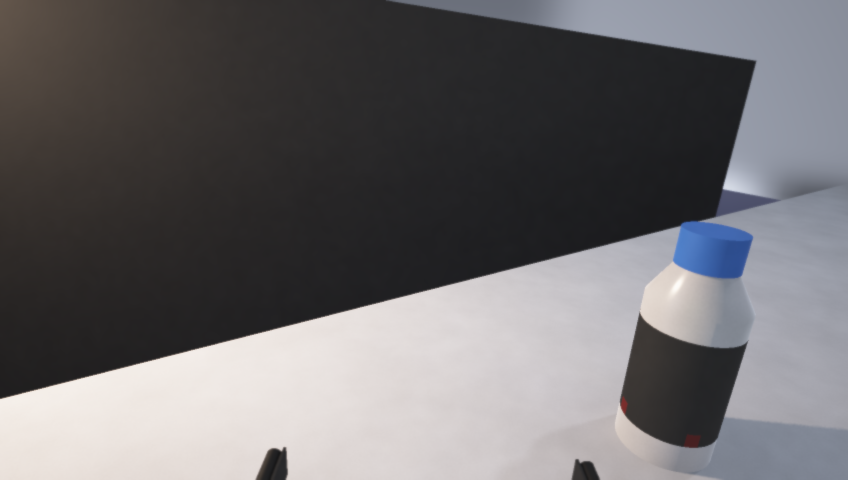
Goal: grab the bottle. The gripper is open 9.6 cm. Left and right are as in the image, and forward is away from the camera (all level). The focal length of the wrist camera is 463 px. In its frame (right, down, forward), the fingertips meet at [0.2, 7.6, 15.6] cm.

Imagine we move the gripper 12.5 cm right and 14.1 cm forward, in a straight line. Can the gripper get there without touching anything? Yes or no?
No

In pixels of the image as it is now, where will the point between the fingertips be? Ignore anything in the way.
[625, 298]
